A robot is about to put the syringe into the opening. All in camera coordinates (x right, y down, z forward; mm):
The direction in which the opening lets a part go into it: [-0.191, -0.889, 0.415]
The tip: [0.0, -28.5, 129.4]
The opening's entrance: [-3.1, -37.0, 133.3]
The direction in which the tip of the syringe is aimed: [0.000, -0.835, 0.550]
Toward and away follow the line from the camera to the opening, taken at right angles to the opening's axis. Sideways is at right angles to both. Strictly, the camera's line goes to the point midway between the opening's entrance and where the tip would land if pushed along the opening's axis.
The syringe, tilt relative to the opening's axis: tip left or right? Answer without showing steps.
right
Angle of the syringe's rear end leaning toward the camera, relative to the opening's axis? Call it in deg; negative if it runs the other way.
9.9
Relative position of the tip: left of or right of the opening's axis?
right
